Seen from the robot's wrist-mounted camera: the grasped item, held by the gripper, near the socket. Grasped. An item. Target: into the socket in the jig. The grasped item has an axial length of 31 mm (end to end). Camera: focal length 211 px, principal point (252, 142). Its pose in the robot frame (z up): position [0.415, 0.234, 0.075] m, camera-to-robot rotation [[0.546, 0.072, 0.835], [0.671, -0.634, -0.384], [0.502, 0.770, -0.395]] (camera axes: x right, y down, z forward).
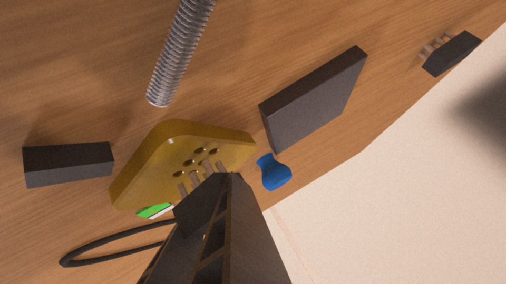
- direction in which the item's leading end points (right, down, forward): [-0.50, -0.77, 0.39]
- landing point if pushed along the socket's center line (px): (193, 163)
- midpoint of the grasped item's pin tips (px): (199, 173)
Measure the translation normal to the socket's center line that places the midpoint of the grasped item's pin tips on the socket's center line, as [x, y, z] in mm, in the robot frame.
[1.5, 0.1, 0.0]
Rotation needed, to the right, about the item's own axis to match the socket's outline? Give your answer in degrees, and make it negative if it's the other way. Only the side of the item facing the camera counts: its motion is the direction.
-5
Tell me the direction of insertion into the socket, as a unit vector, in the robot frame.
[0.00, 0.00, -1.00]
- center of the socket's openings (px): (195, 162)
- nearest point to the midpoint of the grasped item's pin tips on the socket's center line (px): (200, 173)
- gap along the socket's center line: 8.0 mm
